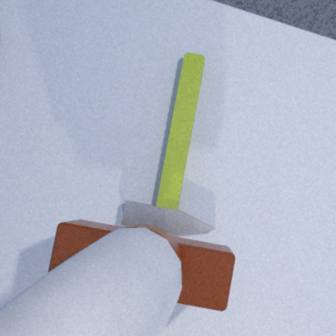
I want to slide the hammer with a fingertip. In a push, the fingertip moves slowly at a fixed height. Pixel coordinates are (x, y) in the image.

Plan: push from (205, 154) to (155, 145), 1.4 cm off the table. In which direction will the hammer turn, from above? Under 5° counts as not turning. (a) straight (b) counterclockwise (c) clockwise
b
